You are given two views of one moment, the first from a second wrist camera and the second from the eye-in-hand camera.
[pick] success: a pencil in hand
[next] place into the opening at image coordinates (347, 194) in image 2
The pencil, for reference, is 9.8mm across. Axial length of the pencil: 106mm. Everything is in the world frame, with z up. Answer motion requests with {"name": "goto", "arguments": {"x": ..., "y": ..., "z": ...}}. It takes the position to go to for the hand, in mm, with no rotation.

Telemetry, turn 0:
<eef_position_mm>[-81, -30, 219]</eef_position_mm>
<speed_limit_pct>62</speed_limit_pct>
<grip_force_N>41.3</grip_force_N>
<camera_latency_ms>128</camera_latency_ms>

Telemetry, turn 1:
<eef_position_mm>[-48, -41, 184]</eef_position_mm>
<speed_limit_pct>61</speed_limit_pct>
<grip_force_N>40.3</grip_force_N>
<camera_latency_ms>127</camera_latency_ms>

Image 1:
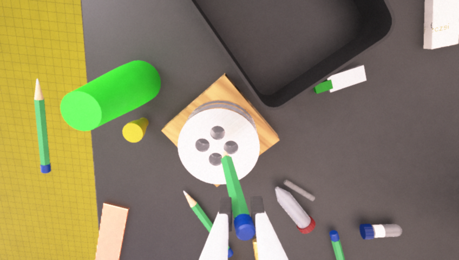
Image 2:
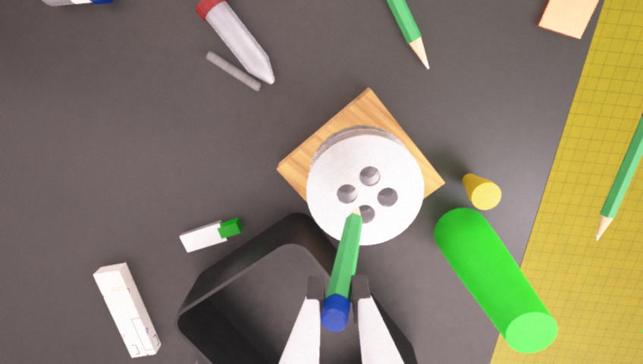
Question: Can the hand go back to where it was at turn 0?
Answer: {"name": "goto", "arguments": {"x": -81, "y": -30, "z": 219}}
